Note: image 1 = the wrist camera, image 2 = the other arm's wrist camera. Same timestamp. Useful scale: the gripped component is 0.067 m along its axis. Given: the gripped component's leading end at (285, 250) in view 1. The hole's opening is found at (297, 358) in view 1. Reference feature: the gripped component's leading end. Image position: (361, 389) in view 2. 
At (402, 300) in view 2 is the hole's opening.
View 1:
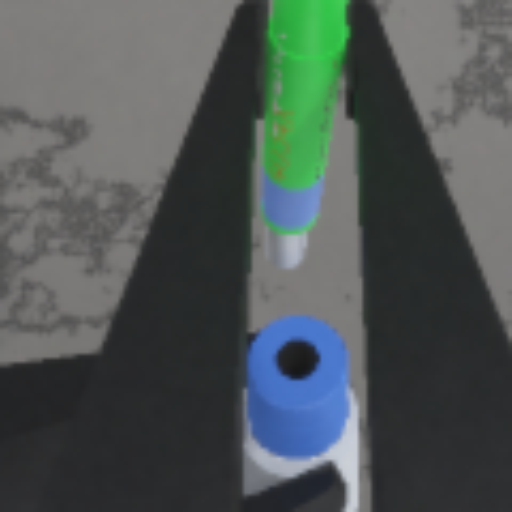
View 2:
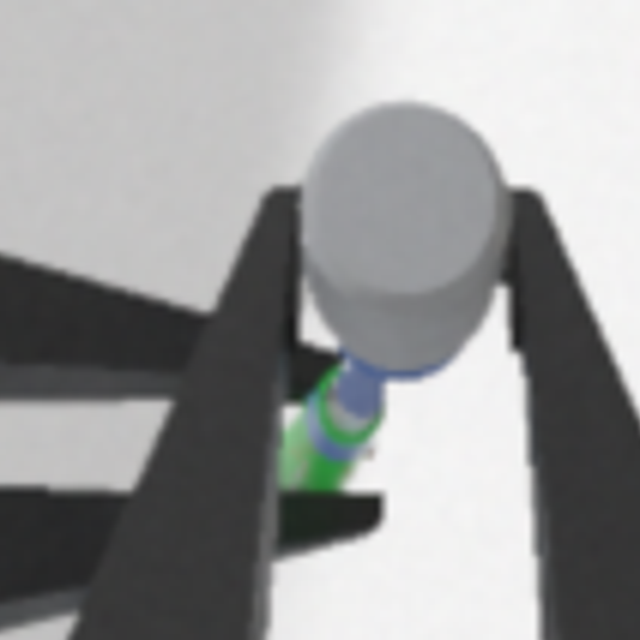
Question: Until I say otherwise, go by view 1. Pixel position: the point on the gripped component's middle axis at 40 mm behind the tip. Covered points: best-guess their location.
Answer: (308, 18)
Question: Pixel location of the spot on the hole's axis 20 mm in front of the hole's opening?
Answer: (296, 241)
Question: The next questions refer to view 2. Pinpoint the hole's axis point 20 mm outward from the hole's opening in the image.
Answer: (400, 364)
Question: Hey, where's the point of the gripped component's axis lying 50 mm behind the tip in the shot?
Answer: (311, 468)
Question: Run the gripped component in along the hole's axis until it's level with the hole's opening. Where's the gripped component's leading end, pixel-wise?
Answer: (359, 318)
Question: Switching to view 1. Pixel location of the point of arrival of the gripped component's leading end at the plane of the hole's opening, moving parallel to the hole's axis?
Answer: (286, 385)
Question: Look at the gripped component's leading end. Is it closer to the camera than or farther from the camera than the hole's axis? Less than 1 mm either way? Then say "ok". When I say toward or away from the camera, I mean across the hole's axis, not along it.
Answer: closer
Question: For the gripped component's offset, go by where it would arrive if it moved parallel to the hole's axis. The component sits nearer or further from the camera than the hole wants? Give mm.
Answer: Nearer, 4.0 mm.
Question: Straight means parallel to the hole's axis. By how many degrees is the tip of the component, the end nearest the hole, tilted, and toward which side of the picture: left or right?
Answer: 5° to the left
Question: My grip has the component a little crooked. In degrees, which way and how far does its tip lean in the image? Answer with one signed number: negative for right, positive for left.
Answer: 5°
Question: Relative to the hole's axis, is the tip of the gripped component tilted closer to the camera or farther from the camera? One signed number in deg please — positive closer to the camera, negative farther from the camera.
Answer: -8
